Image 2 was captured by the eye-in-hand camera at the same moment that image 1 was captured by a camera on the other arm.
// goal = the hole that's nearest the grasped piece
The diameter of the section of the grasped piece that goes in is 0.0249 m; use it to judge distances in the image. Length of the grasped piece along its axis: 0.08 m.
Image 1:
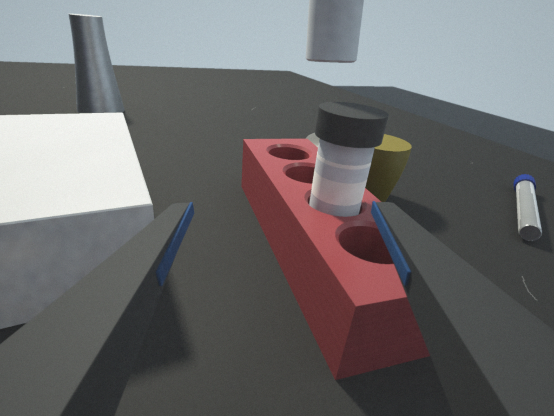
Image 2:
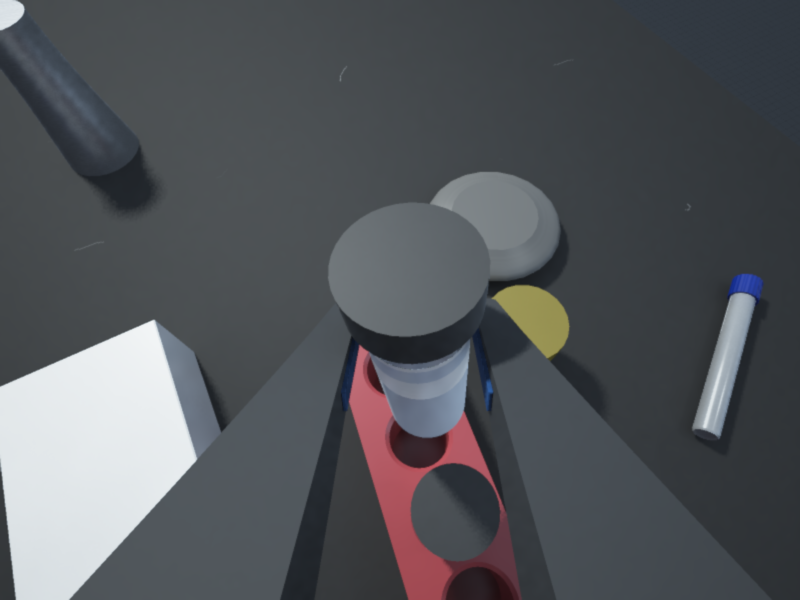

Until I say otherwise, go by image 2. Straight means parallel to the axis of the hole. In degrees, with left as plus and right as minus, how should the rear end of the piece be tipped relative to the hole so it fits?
-4°
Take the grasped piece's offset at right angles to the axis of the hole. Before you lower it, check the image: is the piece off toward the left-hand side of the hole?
No
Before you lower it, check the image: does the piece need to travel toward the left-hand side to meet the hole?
Yes
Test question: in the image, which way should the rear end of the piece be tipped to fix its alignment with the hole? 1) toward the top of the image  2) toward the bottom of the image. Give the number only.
2
